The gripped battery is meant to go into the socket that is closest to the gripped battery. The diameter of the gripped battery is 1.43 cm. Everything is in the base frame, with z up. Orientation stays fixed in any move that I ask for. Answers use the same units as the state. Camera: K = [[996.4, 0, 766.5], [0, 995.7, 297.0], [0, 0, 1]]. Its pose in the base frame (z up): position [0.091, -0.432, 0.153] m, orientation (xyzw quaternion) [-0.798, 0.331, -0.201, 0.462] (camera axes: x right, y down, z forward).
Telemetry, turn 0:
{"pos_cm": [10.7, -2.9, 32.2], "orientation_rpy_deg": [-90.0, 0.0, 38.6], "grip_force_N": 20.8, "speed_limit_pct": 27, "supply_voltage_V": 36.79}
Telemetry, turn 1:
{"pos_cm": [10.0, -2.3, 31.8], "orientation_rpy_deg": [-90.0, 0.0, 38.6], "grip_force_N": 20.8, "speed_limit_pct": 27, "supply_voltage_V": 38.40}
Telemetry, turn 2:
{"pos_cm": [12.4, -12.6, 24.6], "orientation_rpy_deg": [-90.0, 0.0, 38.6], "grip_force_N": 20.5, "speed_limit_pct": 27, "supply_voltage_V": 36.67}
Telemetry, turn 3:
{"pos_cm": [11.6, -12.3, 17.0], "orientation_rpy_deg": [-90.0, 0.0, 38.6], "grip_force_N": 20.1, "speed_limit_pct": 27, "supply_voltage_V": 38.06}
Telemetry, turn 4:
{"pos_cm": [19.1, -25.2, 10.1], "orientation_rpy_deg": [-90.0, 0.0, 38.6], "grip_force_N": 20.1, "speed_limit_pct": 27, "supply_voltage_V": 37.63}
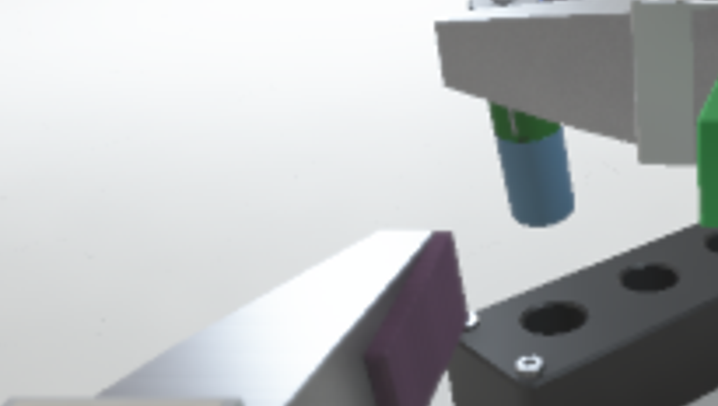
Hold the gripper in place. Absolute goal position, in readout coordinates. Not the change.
[19.1, -25.2, 10.1]
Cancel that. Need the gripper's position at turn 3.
[11.6, -12.3, 17.0]
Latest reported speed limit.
27%
